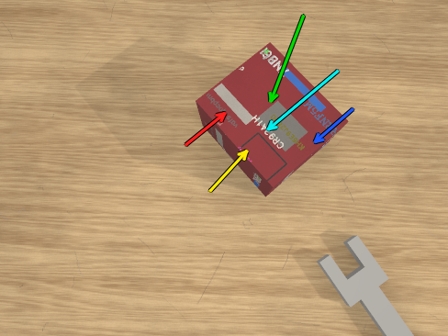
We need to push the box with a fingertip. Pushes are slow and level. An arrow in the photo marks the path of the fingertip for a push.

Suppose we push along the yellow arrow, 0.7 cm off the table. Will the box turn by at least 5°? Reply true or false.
false
